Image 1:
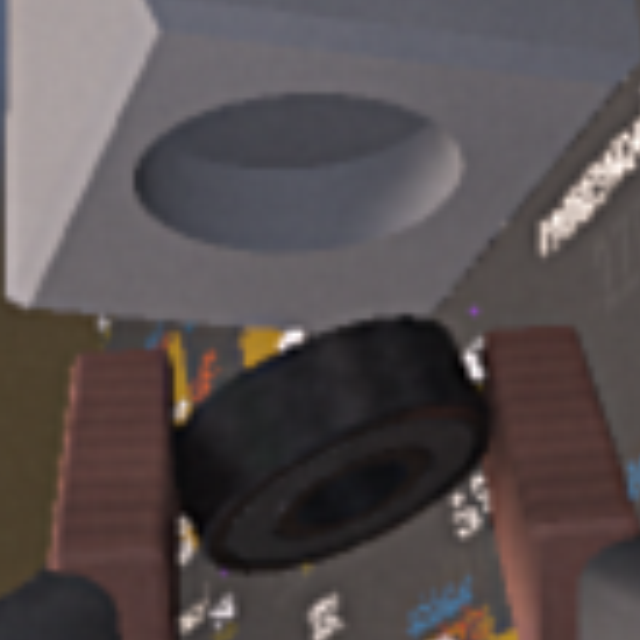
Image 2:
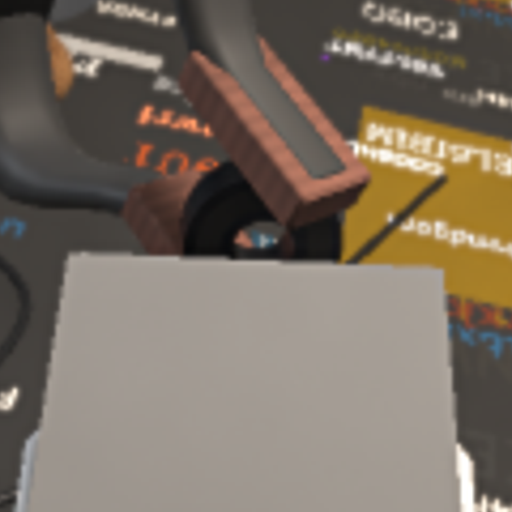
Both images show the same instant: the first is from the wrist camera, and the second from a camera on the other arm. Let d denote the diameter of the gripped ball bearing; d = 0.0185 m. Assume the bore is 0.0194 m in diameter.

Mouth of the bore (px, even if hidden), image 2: (221, 330)
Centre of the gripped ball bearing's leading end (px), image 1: (310, 407)
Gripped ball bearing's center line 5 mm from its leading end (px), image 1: (346, 480)
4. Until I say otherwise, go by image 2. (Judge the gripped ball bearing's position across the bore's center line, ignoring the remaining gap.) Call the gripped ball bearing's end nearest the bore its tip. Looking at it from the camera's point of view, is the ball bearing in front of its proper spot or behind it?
behind
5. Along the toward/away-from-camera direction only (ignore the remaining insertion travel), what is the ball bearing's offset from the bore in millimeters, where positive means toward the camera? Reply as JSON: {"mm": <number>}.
{"mm": -1.3}
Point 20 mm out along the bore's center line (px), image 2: (229, 192)
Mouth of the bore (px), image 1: (297, 178)
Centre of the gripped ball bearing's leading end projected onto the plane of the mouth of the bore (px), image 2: (260, 339)
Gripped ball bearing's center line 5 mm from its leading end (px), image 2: (258, 226)
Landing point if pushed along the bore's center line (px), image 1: (298, 213)
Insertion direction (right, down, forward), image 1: [-0.06, -0.81, 0.59]
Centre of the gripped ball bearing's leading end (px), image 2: (263, 248)
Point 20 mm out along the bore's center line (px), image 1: (318, 496)
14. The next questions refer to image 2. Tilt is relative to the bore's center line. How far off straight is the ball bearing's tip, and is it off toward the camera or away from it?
19°, toward the camera
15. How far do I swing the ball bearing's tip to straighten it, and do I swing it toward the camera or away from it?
19°, away from the camera
